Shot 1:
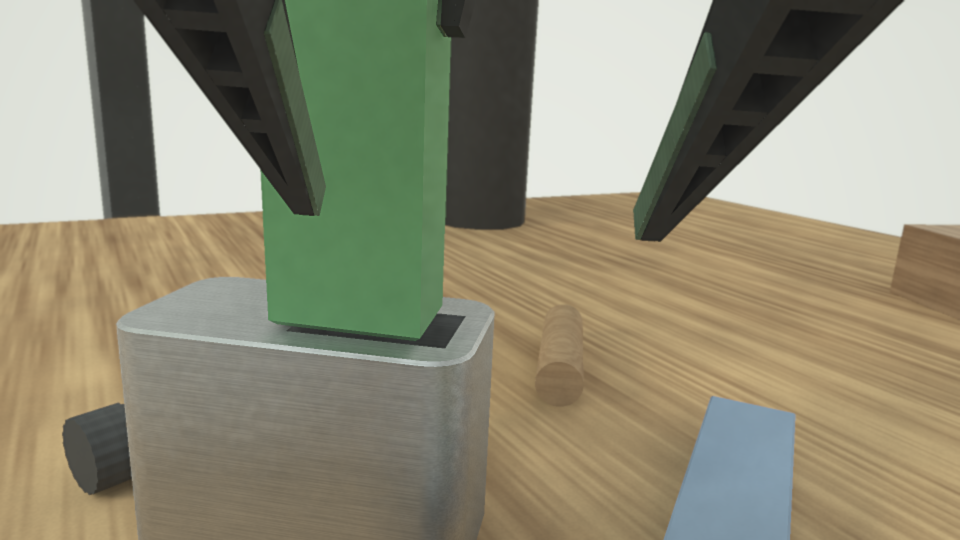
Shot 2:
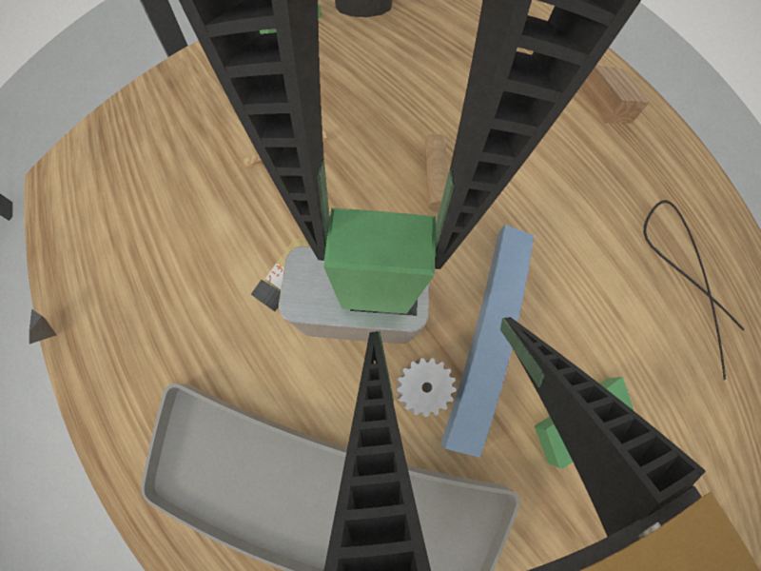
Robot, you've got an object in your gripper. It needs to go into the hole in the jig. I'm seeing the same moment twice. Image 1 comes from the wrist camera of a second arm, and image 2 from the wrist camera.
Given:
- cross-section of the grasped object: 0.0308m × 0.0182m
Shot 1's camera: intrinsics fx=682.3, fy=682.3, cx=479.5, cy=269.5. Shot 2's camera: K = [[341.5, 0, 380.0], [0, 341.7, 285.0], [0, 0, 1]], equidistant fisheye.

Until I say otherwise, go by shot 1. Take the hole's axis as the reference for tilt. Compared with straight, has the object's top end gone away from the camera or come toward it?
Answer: Toward

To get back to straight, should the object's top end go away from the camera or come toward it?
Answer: Away

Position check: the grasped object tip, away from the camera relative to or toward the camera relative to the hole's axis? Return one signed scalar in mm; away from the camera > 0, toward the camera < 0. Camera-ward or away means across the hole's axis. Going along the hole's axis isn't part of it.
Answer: 2

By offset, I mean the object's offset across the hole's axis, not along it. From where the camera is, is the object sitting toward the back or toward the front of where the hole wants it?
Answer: back
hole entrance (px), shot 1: (380, 323)
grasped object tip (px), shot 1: (359, 317)
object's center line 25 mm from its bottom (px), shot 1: (358, 198)
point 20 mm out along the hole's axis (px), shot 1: (380, 227)
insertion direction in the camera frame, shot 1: [-0.04, 0.96, 0.26]
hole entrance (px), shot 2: (384, 293)
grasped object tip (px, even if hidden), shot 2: (375, 292)
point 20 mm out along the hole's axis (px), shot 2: (386, 281)
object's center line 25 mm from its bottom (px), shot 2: (377, 279)
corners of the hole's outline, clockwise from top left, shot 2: (353, 272), (418, 277), (417, 316), (349, 311)
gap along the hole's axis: 1 mm
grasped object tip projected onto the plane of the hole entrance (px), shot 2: (375, 293)
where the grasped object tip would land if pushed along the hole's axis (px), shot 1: (359, 321)

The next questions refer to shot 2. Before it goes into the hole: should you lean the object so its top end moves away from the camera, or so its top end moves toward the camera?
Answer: away
